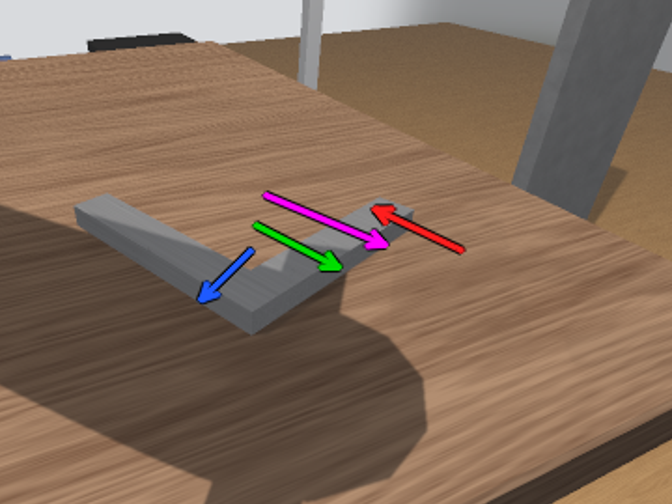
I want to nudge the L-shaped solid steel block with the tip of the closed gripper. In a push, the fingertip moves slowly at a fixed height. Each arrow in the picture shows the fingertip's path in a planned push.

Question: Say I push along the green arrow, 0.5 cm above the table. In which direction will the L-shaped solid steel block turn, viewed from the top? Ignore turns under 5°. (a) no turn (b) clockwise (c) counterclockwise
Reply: b

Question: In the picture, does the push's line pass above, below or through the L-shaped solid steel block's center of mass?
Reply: Above it

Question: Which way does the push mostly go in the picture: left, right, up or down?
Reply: right

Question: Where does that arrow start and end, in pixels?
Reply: From (256, 225) to (338, 267)
